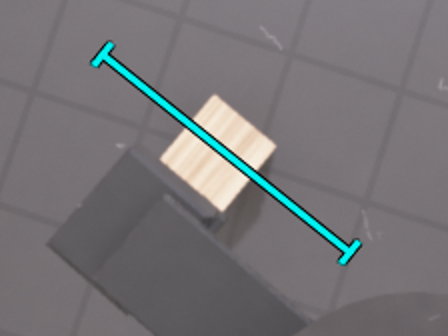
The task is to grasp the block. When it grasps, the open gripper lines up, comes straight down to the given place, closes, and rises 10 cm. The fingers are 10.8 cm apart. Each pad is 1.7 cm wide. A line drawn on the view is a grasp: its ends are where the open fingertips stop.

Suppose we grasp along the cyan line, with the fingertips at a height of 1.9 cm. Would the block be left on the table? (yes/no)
no
